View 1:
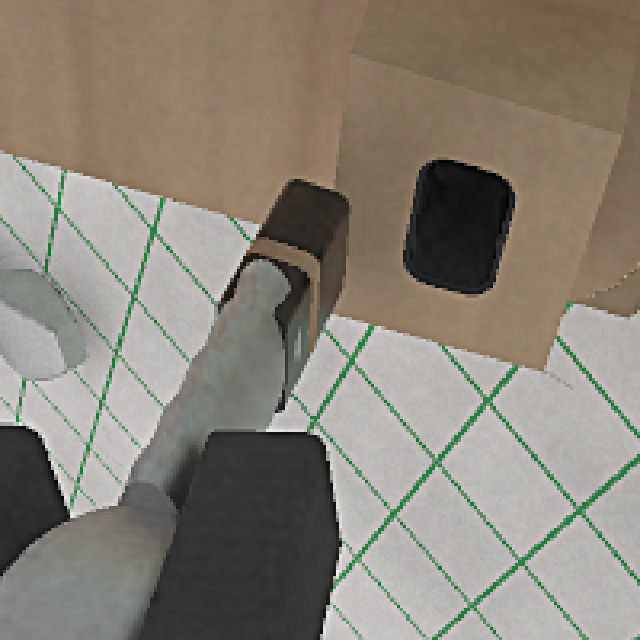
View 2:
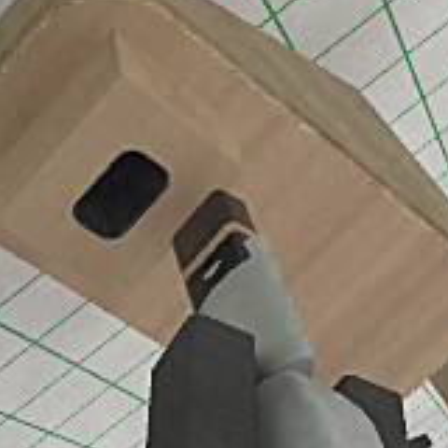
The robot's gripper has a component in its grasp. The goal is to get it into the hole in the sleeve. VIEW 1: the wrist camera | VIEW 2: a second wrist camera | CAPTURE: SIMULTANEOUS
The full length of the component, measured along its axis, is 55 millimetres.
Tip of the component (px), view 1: (316, 235)
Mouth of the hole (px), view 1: (457, 230)
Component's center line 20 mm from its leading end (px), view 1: (225, 408)
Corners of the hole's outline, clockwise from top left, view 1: (427, 157), (515, 183), (485, 296), (405, 274)
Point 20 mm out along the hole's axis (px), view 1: (408, 416)
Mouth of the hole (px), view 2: (121, 196)
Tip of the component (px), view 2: (207, 222)
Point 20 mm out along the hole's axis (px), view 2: (135, 285)
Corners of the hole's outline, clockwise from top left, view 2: (130, 147), (172, 178), (113, 242), (69, 213)
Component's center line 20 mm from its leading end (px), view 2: (244, 321)
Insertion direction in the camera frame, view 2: [-0.20, -0.61, 0.77]
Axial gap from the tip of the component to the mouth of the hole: 0.6 mm
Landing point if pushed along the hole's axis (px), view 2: (206, 220)
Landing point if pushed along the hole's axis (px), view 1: (318, 230)
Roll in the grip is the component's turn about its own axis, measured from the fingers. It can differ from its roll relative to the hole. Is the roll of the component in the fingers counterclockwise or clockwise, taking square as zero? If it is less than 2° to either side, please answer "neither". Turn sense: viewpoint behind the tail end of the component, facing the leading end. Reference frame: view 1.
Clockwise
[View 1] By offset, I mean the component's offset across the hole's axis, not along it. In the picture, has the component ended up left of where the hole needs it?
Yes
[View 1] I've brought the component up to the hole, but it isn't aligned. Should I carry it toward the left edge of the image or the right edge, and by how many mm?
The right edge, 10.5 mm
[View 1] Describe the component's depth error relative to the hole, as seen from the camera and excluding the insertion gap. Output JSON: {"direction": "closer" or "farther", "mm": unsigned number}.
{"direction": "farther", "mm": 5.0}
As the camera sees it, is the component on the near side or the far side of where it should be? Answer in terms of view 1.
the far side
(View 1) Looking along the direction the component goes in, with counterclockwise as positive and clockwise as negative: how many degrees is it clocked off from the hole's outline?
2.8°
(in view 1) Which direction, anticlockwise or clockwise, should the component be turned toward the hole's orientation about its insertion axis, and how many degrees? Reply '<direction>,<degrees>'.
clockwise,2.8
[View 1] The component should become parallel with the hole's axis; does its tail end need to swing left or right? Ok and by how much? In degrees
6.2° right
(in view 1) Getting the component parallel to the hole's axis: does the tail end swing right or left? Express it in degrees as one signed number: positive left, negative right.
-6.2
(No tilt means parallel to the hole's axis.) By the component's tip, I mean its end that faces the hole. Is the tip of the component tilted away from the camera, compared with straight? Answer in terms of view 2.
No
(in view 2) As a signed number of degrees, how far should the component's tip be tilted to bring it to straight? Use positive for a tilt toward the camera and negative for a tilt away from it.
-5.0°
